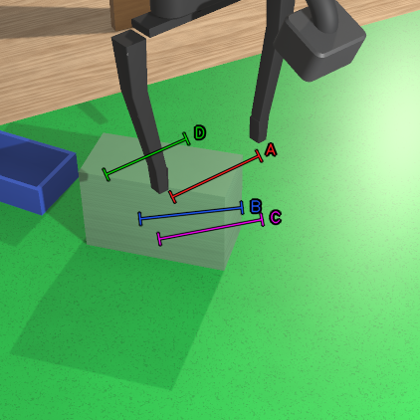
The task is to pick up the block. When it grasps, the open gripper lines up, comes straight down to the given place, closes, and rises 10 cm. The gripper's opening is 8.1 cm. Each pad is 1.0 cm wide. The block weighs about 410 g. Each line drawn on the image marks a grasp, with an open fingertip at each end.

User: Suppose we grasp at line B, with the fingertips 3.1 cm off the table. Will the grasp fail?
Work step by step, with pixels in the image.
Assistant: Open fingertips: (140, 218) and (241, 207)
Way in: a finger hits the block at (136, 179).
Answer: Yes
